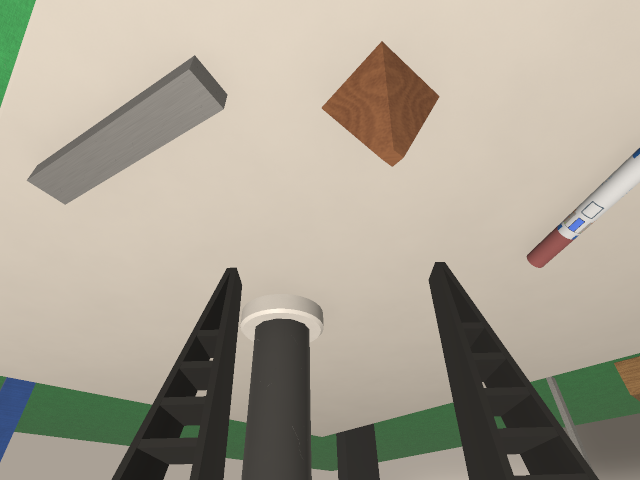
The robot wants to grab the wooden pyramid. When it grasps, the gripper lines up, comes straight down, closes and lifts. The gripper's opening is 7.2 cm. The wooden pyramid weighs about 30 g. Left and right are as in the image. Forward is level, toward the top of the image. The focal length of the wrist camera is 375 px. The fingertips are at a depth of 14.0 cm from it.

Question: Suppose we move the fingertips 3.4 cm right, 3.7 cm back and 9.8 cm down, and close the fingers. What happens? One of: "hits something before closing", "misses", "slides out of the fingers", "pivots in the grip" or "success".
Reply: misses

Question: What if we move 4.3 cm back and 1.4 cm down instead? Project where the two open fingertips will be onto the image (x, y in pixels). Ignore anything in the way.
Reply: (257, 302) and (405, 298)

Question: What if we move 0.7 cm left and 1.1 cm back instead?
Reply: (225, 292) and (406, 287)
